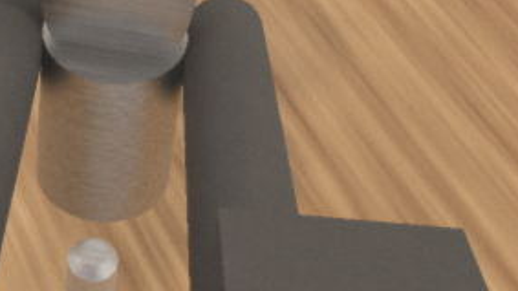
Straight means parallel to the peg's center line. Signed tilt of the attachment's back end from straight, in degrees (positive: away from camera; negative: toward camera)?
+5°
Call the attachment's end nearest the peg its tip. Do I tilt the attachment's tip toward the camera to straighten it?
No.
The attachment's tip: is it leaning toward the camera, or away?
toward
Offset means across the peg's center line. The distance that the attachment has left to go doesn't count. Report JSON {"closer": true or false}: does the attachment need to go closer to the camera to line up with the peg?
{"closer": true}
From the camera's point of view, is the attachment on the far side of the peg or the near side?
The far side
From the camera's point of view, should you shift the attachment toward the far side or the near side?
The near side
